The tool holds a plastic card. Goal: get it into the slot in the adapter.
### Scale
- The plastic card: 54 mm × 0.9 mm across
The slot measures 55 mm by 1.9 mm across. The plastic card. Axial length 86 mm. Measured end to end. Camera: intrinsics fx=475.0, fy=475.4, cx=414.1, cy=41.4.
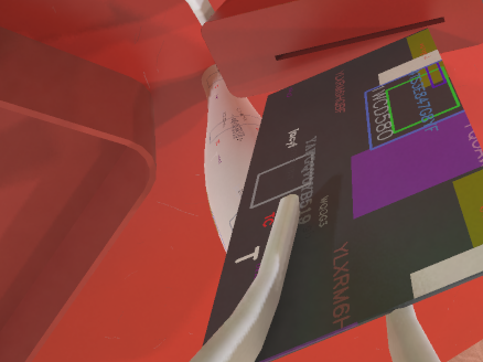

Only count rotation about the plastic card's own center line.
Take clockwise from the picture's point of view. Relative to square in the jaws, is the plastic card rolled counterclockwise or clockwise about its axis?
counterclockwise
